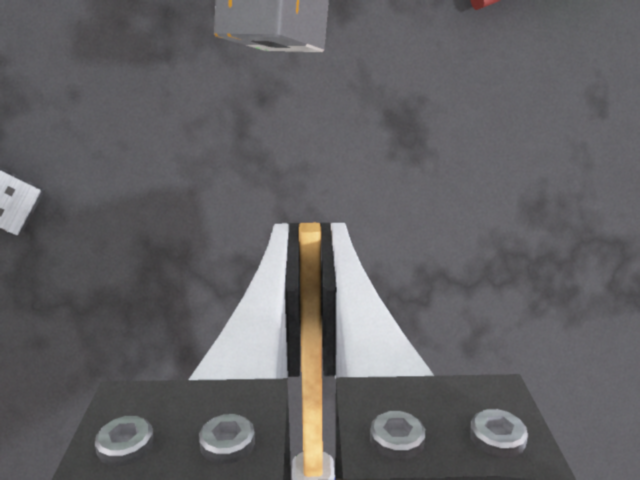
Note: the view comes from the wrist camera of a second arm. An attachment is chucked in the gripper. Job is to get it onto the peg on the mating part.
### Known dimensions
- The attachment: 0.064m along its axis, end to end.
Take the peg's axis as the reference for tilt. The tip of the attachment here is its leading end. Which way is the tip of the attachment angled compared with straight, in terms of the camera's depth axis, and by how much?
Toward the camera, 5.6°
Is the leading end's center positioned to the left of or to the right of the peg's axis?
left
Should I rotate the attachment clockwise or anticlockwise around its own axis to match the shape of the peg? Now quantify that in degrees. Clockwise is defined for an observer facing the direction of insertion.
anticlockwise, 29.6°
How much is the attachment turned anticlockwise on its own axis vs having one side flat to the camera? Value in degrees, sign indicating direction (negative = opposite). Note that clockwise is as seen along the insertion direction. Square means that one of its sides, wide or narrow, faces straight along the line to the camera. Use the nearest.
-33.5
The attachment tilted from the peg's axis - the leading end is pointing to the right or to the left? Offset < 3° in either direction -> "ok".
left
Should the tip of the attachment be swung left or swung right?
It should be swung right.
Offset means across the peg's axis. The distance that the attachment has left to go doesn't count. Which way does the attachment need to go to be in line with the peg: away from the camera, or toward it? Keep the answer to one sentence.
It needs to go away from the camera.
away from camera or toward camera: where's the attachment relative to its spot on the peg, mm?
toward camera, 3 mm
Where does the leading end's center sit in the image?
[270, 44]
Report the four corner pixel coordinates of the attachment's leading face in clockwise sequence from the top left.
[211, 35], [278, 36], [326, 52], [264, 50]
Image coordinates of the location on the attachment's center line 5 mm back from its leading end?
[273, 7]
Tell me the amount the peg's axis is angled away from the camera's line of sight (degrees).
74.4°
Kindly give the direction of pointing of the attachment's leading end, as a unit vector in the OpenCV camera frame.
[-0.09, 0.98, 0.19]
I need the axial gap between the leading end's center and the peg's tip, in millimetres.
28 mm
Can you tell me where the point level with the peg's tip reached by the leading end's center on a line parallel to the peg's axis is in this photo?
[276, 232]
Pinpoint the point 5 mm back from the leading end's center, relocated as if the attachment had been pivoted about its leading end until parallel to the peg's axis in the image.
[269, 7]
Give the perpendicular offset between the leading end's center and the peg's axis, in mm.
6 mm
